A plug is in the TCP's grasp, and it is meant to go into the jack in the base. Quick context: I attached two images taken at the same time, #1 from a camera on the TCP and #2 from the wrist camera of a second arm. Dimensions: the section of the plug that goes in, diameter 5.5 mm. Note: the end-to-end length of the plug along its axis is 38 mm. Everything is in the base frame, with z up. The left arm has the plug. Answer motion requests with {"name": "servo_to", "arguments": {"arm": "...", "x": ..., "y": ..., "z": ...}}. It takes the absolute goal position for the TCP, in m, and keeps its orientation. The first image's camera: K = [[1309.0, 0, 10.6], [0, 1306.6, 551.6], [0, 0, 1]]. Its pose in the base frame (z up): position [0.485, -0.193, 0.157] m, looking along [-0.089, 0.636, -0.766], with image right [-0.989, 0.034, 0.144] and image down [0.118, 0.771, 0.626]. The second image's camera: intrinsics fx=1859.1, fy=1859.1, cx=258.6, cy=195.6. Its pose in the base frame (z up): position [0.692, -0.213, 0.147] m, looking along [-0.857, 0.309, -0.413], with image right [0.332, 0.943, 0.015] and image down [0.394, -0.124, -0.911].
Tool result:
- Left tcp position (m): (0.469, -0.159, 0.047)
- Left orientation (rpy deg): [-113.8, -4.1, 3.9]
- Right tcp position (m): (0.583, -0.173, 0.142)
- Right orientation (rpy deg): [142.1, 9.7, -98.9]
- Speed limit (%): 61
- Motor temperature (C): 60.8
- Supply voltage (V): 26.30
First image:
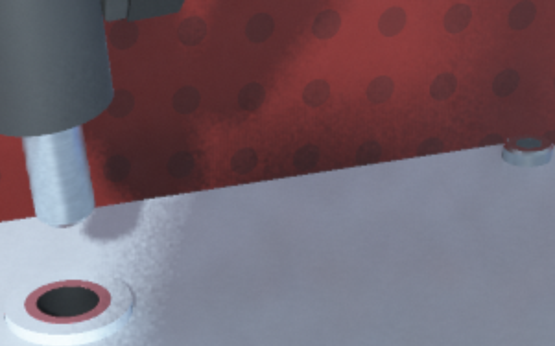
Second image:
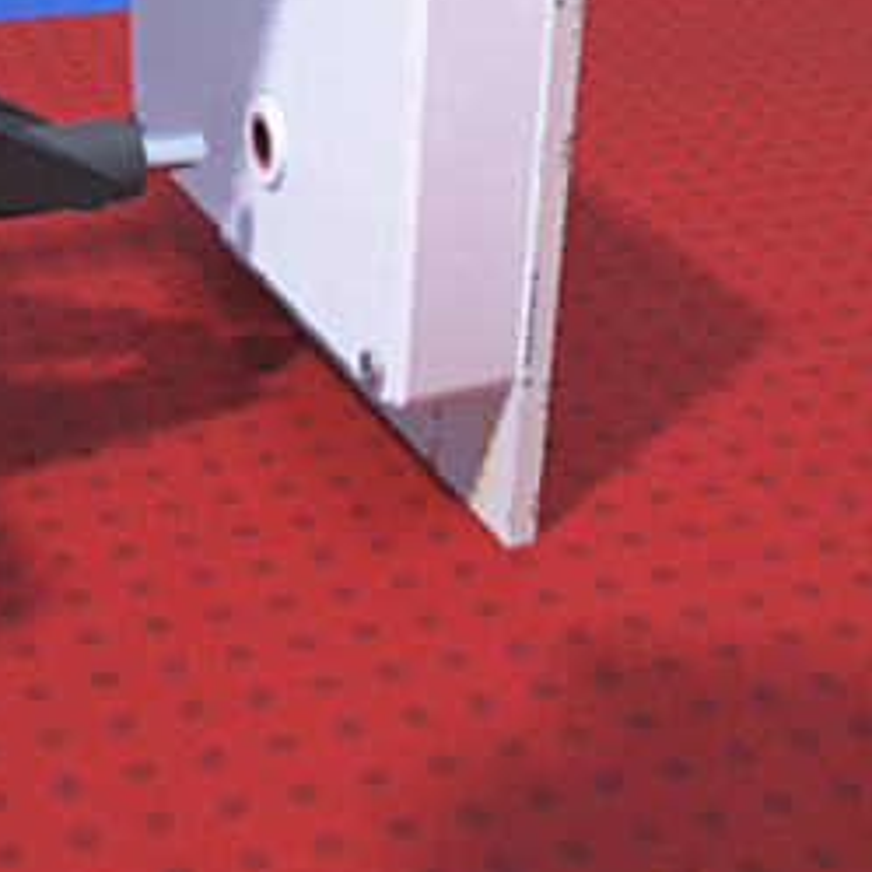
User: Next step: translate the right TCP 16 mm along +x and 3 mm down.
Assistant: {"name": "servo_to", "arguments": {"arm": "right", "x": 0.599, "y": -0.173, "z": 0.139}}
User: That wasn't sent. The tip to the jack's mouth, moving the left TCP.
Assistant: {"name": "servo_to", "arguments": {"arm": "left", "x": 0.469, "y": -0.150, "z": 0.047}}
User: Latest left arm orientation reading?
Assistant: [-113.8, -4.1, 3.9]
